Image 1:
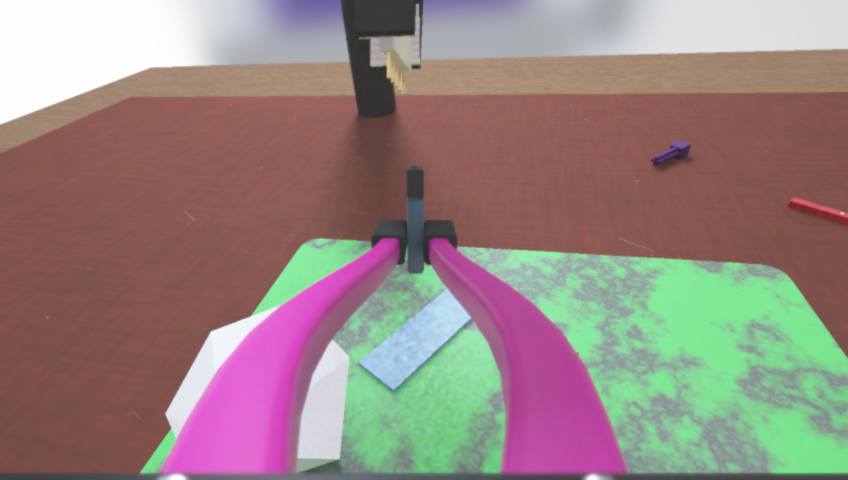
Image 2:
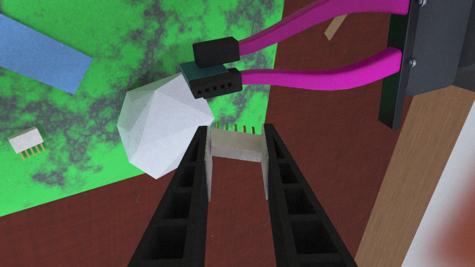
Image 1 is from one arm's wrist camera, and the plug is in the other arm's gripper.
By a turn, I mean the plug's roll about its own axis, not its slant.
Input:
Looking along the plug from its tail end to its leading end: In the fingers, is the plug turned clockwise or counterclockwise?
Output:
Clockwise

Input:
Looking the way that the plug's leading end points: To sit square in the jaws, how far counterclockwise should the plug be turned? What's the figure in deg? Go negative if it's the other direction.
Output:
12

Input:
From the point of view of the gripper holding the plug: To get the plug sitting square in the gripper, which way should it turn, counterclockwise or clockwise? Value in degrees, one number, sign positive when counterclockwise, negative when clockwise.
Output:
12
